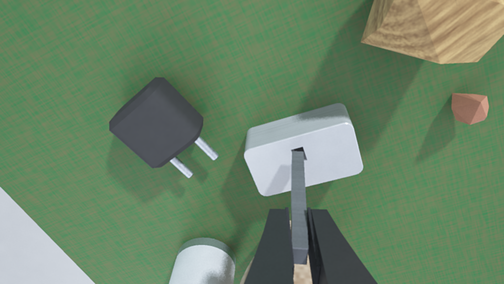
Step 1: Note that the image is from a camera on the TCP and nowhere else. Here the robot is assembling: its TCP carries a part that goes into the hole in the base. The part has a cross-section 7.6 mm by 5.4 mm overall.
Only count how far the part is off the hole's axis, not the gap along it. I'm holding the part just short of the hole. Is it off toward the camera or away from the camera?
It's off toward the camera.
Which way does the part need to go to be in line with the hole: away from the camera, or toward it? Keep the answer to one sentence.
It needs to go away from the camera.
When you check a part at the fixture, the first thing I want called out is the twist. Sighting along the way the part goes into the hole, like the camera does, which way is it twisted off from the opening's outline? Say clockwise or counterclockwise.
clockwise
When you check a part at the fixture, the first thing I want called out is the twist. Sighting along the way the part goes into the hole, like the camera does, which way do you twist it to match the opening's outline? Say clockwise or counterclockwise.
counterclockwise
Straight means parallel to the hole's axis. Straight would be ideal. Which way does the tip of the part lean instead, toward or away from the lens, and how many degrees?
Away from the lens, 2°
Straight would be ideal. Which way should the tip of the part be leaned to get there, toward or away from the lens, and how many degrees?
Toward the lens, 2°
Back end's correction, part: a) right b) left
a
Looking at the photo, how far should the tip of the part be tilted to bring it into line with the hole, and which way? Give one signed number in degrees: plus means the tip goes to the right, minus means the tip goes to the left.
-2°
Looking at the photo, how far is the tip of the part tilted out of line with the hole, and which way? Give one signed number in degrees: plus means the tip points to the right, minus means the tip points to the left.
2°
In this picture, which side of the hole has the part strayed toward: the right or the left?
It has strayed toward the left.
